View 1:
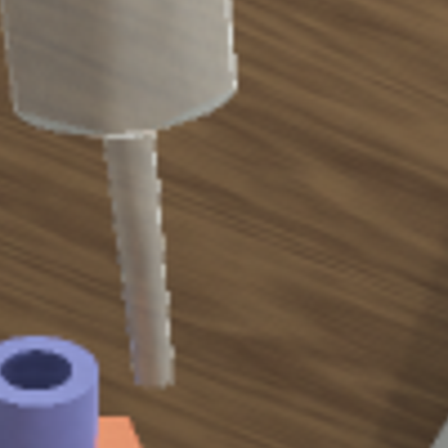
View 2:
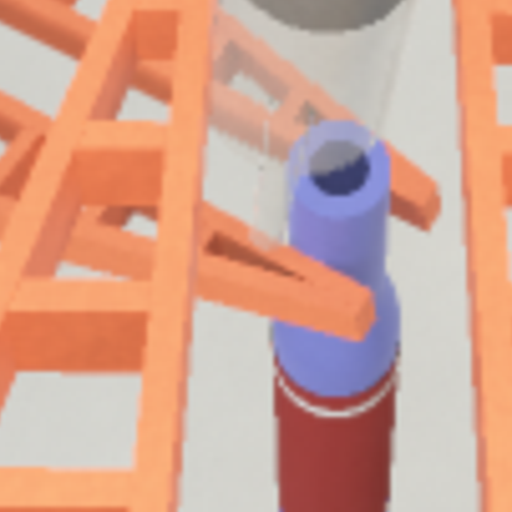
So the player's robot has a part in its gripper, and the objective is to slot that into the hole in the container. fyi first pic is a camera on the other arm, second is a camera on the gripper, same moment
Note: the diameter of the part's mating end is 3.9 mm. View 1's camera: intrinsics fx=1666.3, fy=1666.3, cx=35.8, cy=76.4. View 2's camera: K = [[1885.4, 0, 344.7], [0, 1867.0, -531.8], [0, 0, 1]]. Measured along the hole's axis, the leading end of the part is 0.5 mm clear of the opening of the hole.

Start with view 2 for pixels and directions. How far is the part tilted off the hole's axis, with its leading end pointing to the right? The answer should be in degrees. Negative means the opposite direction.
-7
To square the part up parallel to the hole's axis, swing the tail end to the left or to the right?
left
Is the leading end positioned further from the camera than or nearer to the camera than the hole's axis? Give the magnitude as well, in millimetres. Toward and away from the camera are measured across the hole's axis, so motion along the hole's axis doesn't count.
6.7 mm nearer
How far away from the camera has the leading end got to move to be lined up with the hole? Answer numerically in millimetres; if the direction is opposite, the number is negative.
6.7
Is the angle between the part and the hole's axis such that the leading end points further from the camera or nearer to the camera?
nearer
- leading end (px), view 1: x=154, y=378
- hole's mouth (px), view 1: x=36, y=370
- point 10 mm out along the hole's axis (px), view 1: x=36, y=261
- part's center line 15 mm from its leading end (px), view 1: x=136, y=206
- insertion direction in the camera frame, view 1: [0.00, 0.92, 0.39]
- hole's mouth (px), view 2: x=338, y=167
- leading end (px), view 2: x=267, y=234
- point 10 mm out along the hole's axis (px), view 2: x=339, y=115
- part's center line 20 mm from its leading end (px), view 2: x=290, y=114
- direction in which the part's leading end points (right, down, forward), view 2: [-0.13, 0.78, 0.62]
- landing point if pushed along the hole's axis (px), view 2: x=267, y=236
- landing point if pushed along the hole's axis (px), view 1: x=154, y=384
